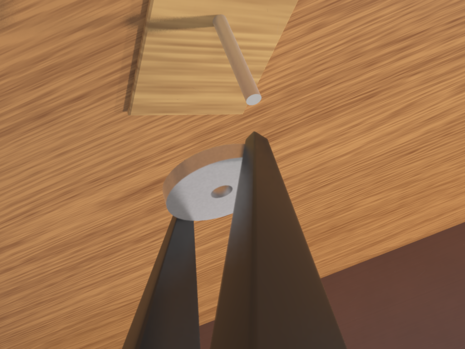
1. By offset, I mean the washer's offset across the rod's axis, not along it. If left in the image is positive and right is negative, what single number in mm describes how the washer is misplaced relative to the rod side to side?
+21 mm
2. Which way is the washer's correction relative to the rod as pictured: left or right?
Right
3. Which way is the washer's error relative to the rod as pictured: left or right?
Left
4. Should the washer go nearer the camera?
No
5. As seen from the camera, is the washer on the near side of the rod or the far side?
near
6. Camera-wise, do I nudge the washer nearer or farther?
farther
